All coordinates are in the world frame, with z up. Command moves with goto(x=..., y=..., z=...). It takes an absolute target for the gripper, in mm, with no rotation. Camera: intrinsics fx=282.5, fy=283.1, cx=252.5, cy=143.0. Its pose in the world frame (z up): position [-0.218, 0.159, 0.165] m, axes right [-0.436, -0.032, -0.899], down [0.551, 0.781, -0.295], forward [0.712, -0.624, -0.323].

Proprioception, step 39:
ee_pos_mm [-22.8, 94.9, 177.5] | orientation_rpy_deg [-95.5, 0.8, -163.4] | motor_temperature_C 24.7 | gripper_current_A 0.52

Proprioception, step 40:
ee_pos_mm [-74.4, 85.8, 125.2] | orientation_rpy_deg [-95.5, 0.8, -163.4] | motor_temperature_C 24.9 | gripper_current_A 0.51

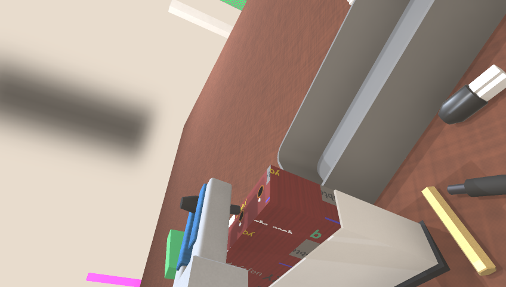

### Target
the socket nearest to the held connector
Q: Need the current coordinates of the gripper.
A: [-74.4, 85.8, 125.2]

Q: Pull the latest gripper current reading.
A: 0.51 A
